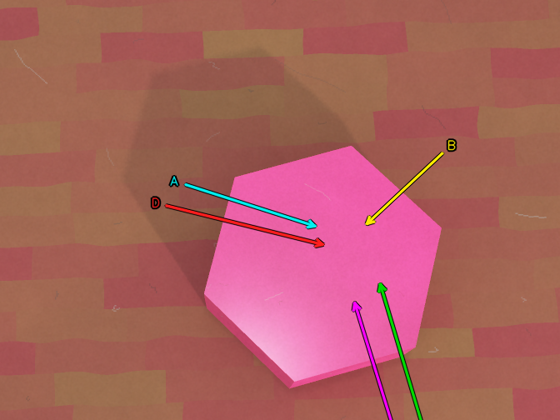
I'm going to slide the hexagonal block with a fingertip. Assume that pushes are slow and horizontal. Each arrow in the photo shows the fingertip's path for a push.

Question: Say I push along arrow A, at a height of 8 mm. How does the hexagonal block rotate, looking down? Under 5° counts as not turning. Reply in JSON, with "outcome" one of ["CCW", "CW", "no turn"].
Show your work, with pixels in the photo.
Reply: The push goes from (185, 184) to (314, 226).
In the photo, it goes mostly right.
The center of mass is at (319, 269). Projected to the push's height, it's at (317, 274).
The push's line passes above the center of mass.
Pushing right, above the center of mass, turns it clockwise.
Answer: {"outcome": "CW"}
